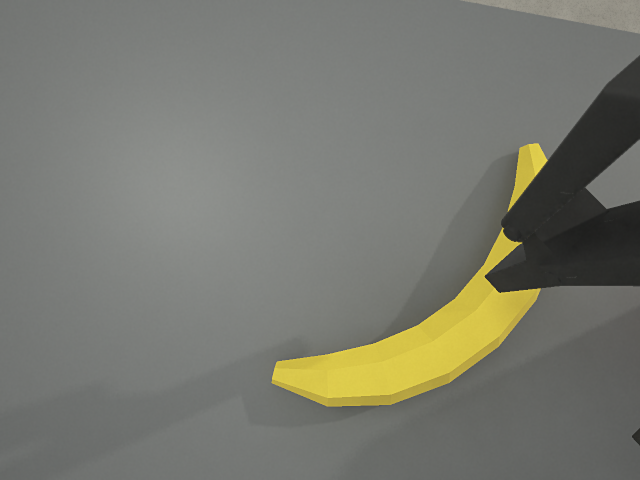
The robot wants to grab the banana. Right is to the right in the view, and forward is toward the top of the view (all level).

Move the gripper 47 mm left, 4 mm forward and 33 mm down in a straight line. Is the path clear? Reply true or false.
true
